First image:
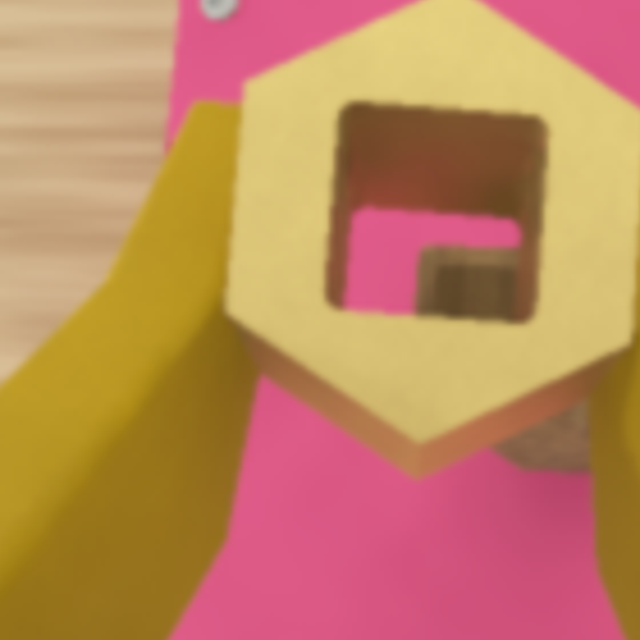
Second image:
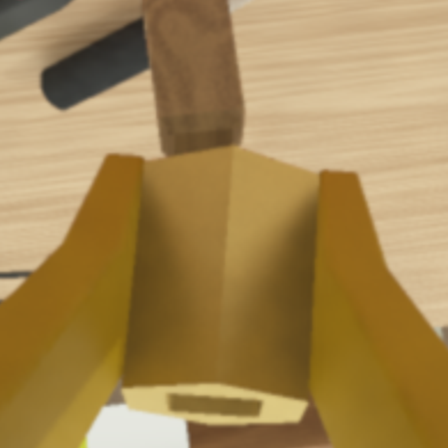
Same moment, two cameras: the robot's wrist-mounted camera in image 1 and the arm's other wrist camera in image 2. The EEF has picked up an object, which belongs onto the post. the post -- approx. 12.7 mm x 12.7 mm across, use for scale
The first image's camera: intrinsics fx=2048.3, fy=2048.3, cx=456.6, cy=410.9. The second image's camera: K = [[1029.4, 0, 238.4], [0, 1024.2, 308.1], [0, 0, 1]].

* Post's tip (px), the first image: (484, 319)
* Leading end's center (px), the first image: (430, 297)
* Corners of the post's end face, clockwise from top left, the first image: (426, 252), (553, 257), (545, 386), (416, 380)
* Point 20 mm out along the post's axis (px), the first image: (438, 269)
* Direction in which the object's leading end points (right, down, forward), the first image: [-0.02, 0.10, 0.99]
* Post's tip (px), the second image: (203, 143)
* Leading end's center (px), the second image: (230, 186)
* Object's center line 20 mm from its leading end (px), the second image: (220, 315)
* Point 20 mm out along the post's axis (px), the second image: (221, 270)
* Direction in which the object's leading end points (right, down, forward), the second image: [0.07, -0.95, 0.29]
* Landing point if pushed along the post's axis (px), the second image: (224, 142)
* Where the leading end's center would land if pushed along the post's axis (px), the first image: (447, 313)
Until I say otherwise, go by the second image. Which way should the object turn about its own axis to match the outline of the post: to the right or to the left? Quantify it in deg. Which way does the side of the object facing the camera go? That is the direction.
0°
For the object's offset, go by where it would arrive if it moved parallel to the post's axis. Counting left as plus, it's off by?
-3.0 mm
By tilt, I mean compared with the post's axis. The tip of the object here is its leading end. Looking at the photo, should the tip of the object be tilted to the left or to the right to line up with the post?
To the left.
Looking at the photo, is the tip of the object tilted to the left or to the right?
To the right.
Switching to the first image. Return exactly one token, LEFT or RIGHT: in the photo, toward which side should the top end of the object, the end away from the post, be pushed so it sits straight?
LEFT
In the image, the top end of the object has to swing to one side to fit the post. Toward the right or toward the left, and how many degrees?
Toward the left, 12°
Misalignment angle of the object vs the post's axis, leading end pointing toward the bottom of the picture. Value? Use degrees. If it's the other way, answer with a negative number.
-2
